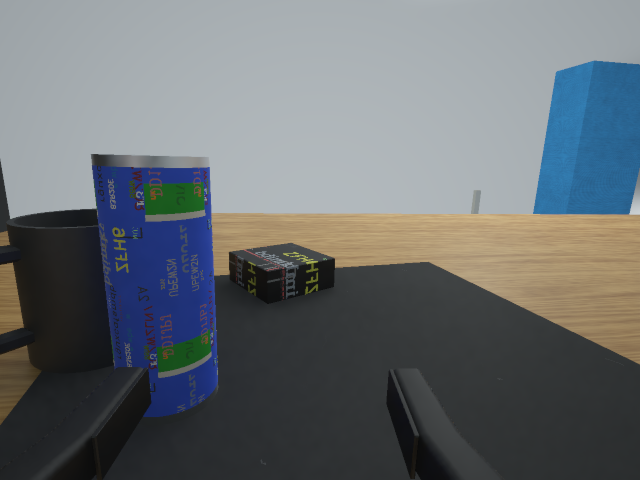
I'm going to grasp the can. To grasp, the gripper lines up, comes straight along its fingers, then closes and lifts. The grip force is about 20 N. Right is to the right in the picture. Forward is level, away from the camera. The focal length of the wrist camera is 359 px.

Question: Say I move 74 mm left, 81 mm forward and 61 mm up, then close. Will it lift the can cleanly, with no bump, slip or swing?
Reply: Yes.
